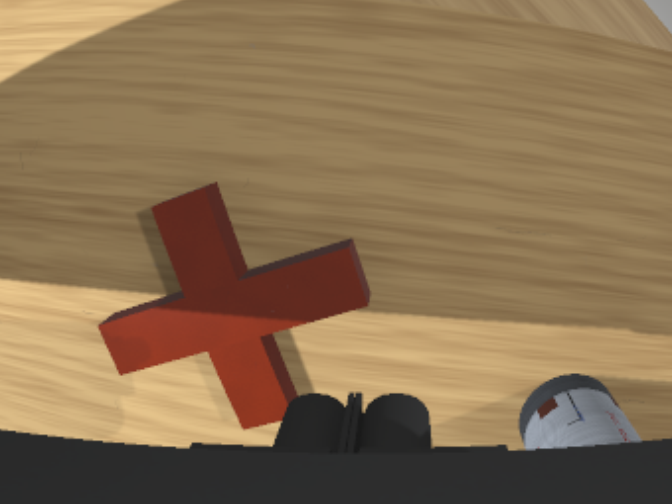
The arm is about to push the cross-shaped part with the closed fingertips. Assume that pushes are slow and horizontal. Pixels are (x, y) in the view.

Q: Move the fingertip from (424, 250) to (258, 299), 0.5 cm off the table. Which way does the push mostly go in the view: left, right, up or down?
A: left

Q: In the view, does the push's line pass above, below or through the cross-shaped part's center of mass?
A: Through it

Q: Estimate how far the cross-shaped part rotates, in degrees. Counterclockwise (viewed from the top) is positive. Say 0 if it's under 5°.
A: 0
